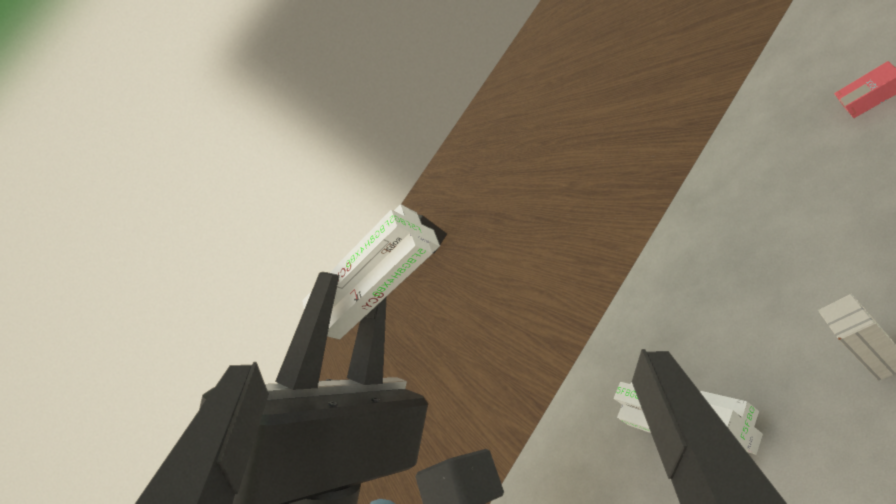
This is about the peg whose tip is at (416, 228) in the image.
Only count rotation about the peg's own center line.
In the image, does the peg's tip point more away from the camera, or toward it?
Toward
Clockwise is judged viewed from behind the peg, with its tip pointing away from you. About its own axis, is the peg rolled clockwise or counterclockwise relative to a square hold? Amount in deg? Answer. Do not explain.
Counterclockwise, 12°
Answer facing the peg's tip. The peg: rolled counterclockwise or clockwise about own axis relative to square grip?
Clockwise
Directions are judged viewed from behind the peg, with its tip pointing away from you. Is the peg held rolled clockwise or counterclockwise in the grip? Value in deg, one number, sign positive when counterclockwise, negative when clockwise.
+12
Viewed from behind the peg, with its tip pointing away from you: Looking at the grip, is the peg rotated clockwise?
No
